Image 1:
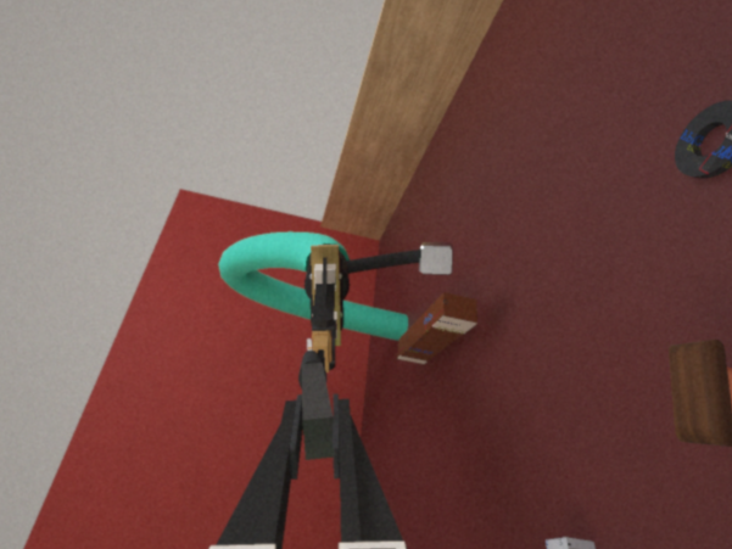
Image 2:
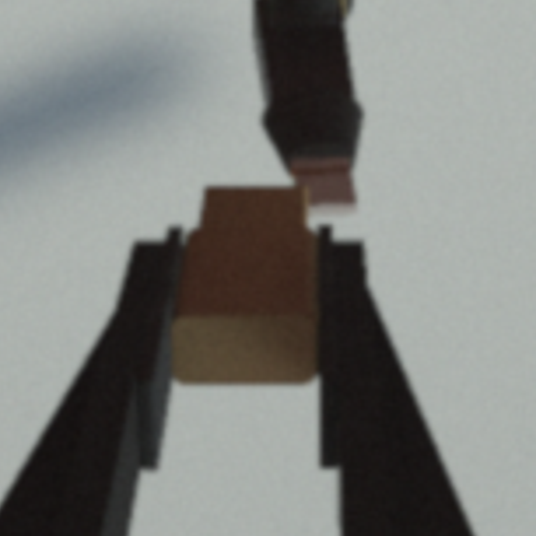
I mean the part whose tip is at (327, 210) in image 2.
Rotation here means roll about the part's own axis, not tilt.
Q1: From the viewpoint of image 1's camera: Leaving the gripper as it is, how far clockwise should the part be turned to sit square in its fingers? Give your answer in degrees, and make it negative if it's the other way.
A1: 0
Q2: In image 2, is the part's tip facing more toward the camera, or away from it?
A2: toward
